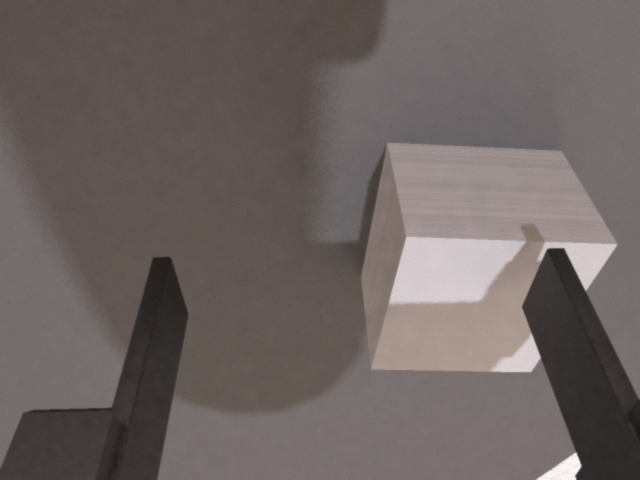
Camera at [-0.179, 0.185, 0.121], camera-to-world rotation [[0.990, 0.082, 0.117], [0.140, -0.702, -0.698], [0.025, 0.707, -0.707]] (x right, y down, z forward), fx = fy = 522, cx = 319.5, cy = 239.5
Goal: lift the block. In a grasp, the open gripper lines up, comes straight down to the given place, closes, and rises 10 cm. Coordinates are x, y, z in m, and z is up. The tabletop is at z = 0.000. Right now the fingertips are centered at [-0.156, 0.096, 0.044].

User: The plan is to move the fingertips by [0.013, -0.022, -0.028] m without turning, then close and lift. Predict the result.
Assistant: A finger hits the block on the way in.

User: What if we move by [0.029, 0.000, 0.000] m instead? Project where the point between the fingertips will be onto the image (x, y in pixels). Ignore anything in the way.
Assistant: [476, 292]

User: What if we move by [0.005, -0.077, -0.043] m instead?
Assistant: [323, 327]

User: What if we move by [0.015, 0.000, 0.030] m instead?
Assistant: [446, 408]
